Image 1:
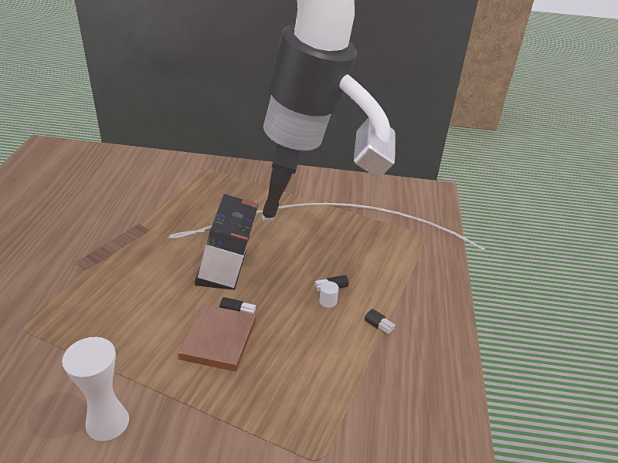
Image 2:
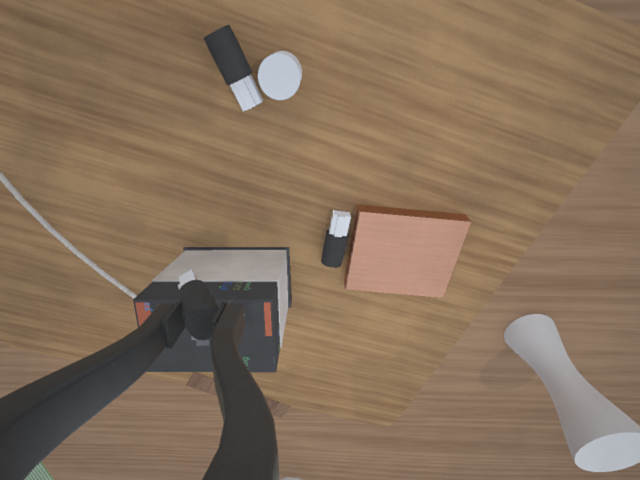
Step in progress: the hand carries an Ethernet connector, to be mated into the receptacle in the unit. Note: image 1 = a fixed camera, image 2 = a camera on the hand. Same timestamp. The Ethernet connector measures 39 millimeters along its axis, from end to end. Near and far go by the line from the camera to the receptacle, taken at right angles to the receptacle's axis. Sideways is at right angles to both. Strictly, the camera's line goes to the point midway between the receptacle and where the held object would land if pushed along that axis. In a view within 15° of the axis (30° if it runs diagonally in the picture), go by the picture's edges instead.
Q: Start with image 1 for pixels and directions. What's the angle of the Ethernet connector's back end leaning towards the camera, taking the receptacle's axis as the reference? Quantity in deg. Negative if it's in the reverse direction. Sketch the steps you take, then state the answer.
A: Tip at x=267, y=218
10 mm back along its center line: x=268, y=214
If it were straight, that would be at x=269, y=212
The difference has a component of 2.3 px nearer to the camera
At about 0.53 px/mm, that's 2.3 / 0.53 = 4.3 mm
Its back end leans asin(4.3 / 10) = 25° that way, so its tip points further from the camera
Final answer: 25

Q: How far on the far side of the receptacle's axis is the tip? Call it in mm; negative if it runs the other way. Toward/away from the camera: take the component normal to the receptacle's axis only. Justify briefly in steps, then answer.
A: Image 1: tip at x=267, y=218, receptacle at x=237, y=215
Image 2: tip at x=191, y=282, receptacle at x=201, y=335
Let g be the gap along the axis, d the offset away from image 1's camera, and s the offset to the right in image 1
s ≈ 34.6 mm
In image 1 it looks 6.1 mm out along the axis: 0.78 g + 0.62 d - 0.02 s = 6.1
In image 2 it looks -16.5 mm across the axis (right is positive): -0.86 d - 0.51 s = -16.5
Solving: g = 9.8 mm, d = -1.3 mm
Final answer: -1.3

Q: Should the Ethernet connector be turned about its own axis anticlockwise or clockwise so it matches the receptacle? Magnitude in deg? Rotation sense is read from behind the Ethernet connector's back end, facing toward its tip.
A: Clockwise, 23 deg

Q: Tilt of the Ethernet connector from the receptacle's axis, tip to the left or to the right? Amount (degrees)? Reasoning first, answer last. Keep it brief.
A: Tip at x=267, y=218
10 mm back along its center line: x=268, y=214
If it were straight, that would be at x=269, y=212
The difference has a component of 0.1 px to the left
At about 0.87 px/mm, that's 0.1 / 0.87 = 0.1 mm
Its back end leans asin(0.1 / 10) = 1° that way, so its tip points to the right
Final answer: Right, 1 deg

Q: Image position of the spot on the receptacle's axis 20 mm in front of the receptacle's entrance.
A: x=241, y=202

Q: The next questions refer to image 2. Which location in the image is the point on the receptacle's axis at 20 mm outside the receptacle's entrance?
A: x=188, y=358

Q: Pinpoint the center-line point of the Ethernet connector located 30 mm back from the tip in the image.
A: x=200, y=311

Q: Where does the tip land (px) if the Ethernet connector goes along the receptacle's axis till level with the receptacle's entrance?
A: x=198, y=274

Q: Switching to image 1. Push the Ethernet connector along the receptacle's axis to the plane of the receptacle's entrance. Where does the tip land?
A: x=265, y=224
